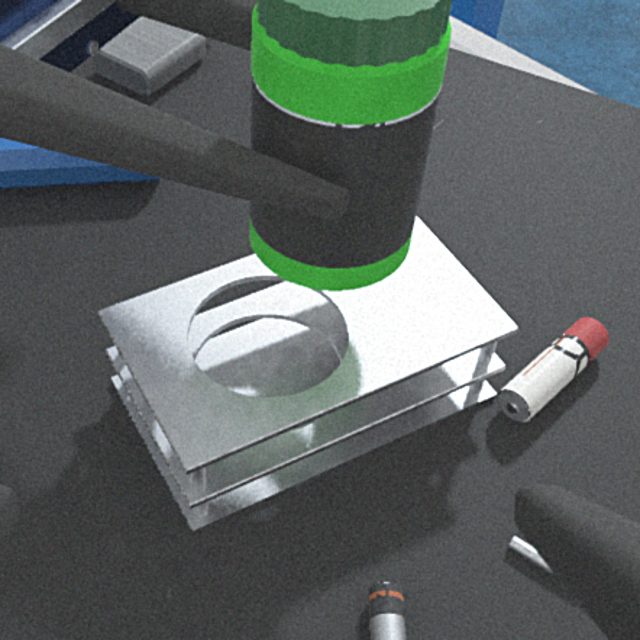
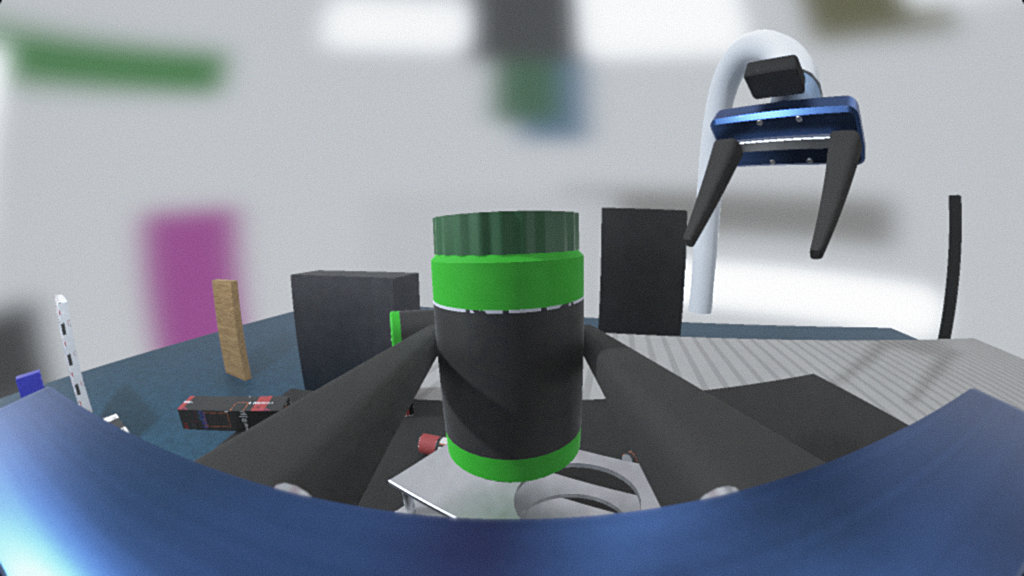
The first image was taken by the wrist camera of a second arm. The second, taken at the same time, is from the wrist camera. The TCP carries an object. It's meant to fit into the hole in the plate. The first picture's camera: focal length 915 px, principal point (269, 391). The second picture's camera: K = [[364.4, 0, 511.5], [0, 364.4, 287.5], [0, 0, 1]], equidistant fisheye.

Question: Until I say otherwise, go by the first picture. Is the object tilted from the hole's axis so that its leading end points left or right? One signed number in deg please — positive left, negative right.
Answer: +1
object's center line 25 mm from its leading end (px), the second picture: (511, 389)
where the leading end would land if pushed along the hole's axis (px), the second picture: (513, 490)
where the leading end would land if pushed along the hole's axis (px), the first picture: (325, 291)
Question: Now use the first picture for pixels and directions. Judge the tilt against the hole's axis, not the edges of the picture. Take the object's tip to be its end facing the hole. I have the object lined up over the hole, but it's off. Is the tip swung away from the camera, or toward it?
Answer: Toward the camera.
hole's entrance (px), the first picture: (268, 333)
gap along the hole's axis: 24 mm
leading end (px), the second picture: (514, 445)
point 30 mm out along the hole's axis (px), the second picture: (584, 440)
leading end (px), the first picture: (329, 238)
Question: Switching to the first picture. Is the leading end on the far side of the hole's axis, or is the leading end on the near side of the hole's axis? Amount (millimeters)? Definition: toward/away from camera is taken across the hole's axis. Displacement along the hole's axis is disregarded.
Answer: far side, 20 mm
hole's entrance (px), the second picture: (577, 498)
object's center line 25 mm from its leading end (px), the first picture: (335, 175)
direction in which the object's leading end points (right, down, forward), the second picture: [0.03, 0.99, 0.15]
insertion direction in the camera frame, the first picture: [-0.01, 0.61, 0.79]
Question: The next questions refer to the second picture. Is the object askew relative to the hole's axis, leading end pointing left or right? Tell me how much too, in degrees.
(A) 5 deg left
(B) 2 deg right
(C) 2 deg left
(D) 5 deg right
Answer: B
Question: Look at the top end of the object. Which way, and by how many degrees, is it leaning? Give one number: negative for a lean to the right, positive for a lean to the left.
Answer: +2°
